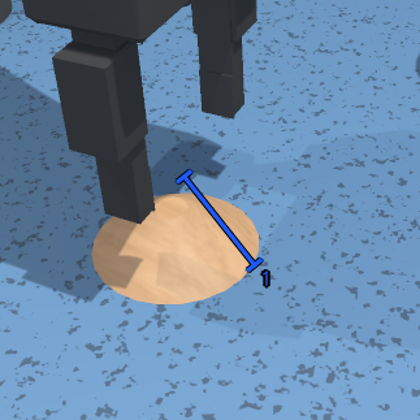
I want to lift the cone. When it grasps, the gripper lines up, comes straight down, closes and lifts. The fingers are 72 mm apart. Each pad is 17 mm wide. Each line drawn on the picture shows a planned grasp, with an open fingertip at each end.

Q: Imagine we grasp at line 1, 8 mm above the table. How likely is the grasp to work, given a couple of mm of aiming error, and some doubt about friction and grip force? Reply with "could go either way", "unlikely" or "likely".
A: unlikely
